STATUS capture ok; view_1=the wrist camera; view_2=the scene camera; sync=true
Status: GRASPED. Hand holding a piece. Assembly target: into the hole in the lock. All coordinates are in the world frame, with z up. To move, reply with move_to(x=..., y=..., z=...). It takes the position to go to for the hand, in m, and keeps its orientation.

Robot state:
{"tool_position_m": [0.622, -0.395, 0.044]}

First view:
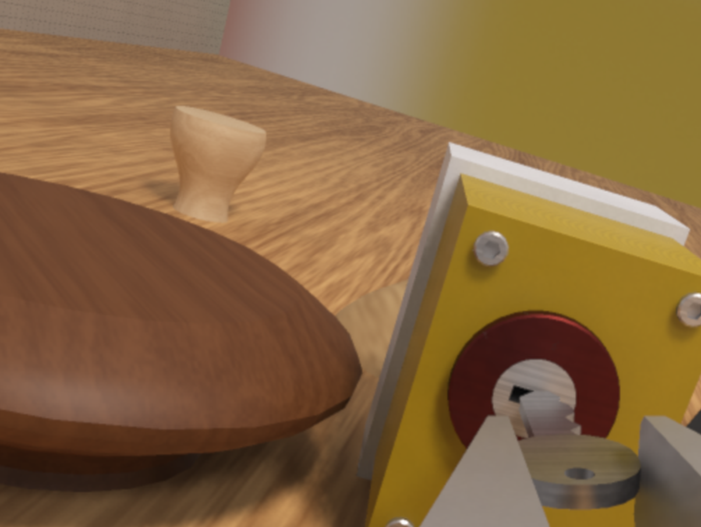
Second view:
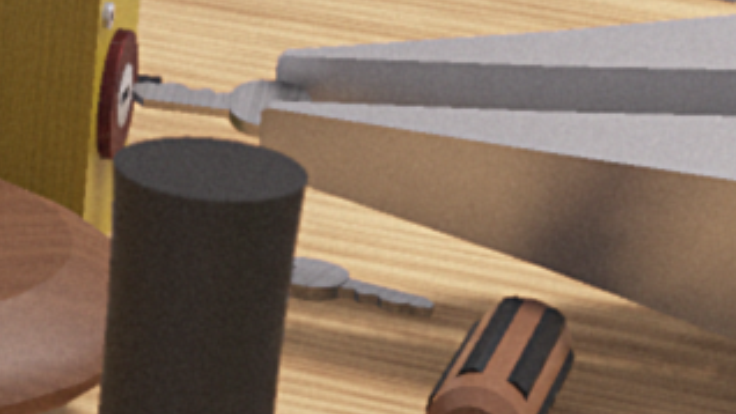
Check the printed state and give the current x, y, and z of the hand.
[0.622, -0.395, 0.044]
